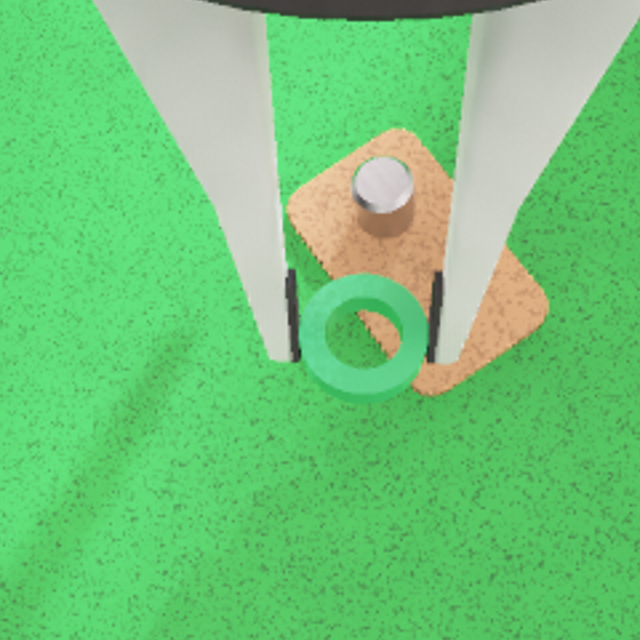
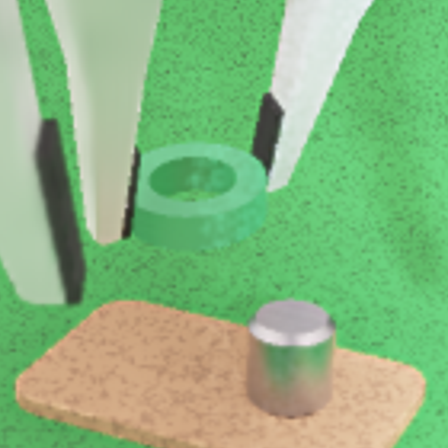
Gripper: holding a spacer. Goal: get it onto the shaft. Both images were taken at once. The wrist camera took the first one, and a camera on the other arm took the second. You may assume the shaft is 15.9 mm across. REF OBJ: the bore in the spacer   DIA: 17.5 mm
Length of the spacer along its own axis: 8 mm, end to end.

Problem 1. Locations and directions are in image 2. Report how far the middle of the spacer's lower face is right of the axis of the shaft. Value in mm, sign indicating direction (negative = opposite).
-18.6
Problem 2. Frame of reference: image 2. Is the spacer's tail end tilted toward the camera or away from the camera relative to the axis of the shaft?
toward
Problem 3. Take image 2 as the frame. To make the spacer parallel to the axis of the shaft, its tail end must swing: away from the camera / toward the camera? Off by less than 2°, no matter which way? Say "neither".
away
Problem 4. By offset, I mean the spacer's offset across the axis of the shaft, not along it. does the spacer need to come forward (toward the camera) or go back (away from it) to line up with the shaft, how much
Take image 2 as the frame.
forward, 39.3 mm
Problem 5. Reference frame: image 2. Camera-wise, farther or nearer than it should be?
Farther
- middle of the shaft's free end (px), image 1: [381, 181]
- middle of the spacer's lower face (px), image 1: [363, 345]
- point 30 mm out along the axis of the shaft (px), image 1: [372, 107]
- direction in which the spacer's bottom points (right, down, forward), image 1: [0.02, 0.30, 0.95]
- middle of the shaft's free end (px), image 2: [292, 316]
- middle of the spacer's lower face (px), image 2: [194, 213]
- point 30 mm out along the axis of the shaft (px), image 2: [297, 161]
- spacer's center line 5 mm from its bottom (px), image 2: [193, 191]
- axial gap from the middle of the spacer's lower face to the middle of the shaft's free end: 1.8 mm
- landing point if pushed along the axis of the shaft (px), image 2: [195, 221]
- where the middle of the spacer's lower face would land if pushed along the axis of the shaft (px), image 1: [364, 347]
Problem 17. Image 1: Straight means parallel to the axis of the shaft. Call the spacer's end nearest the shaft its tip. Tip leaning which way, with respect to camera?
Toward the camera.
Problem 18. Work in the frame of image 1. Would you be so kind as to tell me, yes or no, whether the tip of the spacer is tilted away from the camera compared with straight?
No
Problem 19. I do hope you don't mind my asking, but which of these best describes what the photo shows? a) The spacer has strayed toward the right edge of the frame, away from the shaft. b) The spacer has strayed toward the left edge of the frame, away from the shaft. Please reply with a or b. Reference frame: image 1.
b
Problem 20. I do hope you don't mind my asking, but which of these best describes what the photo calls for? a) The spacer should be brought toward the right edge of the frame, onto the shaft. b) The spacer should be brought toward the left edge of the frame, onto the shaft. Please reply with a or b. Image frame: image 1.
a
